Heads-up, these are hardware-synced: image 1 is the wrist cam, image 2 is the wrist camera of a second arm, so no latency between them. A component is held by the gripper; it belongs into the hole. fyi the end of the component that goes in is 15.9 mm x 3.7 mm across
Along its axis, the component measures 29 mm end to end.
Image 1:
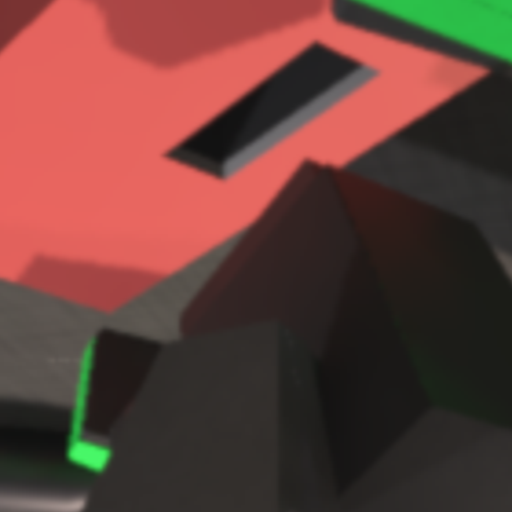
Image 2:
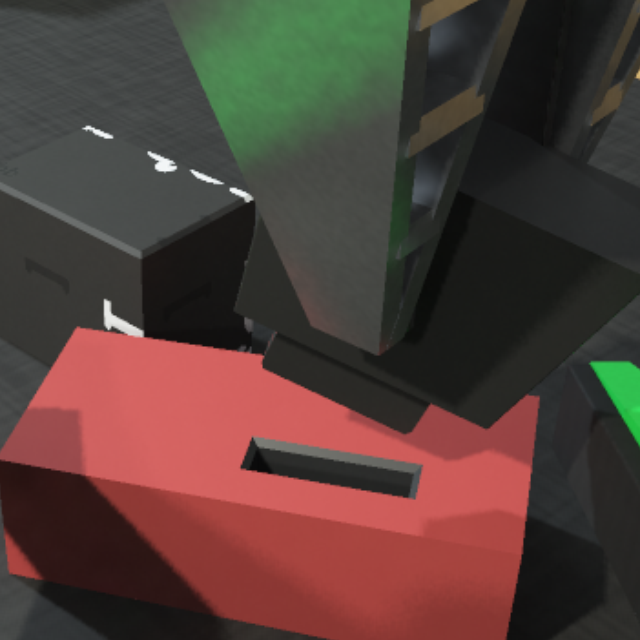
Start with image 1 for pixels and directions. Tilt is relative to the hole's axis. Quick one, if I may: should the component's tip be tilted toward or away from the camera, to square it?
Toward

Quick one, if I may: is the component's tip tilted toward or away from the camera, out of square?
Away

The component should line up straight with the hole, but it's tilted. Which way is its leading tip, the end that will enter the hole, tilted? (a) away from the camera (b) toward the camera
a

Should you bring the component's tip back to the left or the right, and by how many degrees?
The right, 12°

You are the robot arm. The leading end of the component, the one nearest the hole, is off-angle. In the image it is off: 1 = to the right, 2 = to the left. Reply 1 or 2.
2

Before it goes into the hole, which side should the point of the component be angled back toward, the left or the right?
It should be angled back toward the right.

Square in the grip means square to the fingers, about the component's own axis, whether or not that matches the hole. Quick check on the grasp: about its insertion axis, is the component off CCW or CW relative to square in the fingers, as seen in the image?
CCW

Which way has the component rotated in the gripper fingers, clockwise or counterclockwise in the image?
Counterclockwise

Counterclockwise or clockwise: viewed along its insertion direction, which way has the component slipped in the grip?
It has slipped counterclockwise in the grip.
